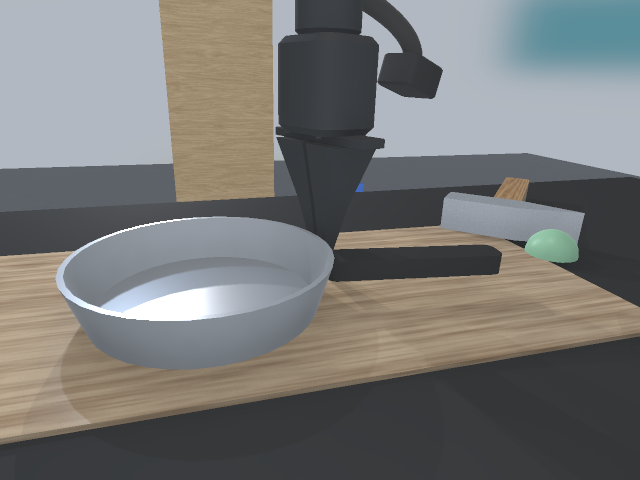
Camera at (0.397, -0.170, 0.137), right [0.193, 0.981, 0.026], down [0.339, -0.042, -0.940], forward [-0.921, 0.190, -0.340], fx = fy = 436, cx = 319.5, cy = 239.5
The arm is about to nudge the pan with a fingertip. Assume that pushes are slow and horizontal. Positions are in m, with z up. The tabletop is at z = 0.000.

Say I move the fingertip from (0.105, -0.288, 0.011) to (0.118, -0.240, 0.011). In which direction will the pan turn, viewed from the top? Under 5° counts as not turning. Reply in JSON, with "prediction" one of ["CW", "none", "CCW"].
{"prediction": "none"}
